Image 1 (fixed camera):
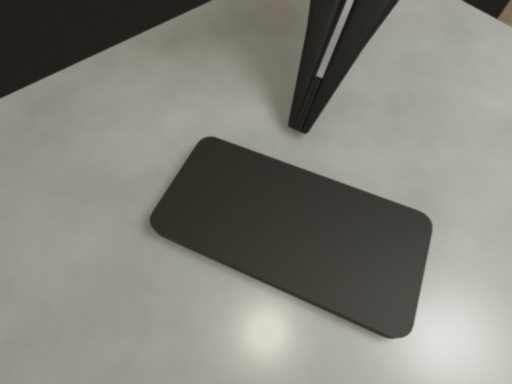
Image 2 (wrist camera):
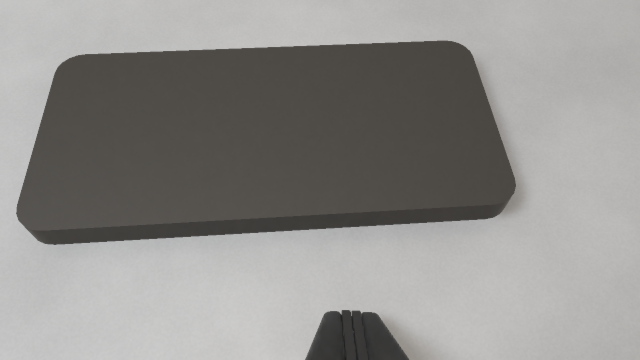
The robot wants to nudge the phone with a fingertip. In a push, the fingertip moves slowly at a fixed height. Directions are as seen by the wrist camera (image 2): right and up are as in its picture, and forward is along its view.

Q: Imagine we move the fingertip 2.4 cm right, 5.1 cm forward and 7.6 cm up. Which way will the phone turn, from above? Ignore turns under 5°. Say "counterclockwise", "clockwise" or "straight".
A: counterclockwise
